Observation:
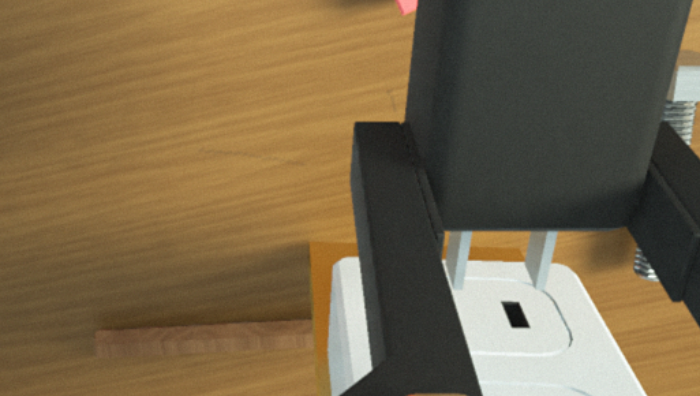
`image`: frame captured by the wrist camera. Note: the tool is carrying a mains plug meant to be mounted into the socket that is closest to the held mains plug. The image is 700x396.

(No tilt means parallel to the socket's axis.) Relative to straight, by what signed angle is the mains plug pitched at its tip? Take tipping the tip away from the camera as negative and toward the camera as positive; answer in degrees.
-8°
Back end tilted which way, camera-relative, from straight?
Toward the camera.
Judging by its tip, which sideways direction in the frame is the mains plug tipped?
Left
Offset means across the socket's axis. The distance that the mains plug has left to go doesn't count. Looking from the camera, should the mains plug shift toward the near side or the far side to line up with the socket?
Far side
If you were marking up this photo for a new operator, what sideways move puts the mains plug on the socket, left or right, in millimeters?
Left, 1.8 mm
